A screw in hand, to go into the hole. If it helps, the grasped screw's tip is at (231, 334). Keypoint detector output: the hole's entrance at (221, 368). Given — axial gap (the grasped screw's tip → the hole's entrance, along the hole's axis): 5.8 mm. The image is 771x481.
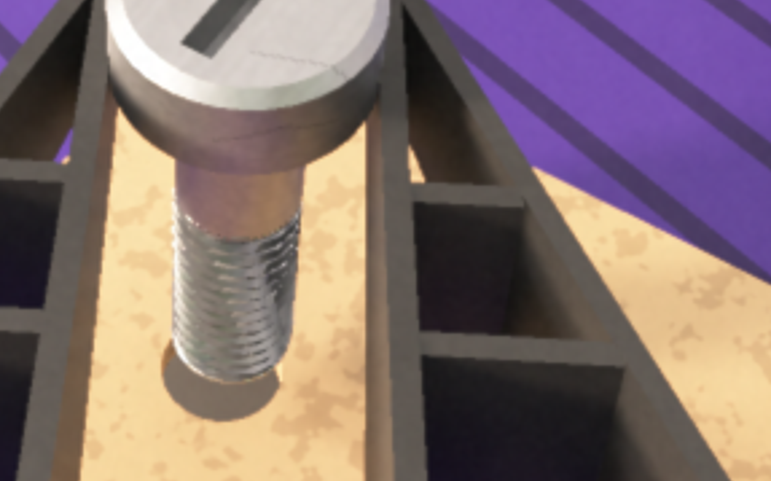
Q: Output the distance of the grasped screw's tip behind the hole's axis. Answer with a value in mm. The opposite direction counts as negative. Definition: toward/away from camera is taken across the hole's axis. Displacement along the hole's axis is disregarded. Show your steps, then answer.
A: Tip at (231, 334), hole at (221, 368)
Gap along the axis ≈ 5.8 mm
Pushed straight in, it lands at (229, 371)
Its miss has a component of 2.9 px toward the viewer
Scale that way ≈ 10.27 px/mm
Offset = 2.9 / 10.27 = 0.3 mm
Final answer: -0.3
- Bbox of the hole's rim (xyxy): [160, 316, 282, 421]
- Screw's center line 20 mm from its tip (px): (238, 190)
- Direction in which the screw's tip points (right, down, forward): [0.00, 0.64, 0.77]
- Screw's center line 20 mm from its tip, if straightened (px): (239, 190)
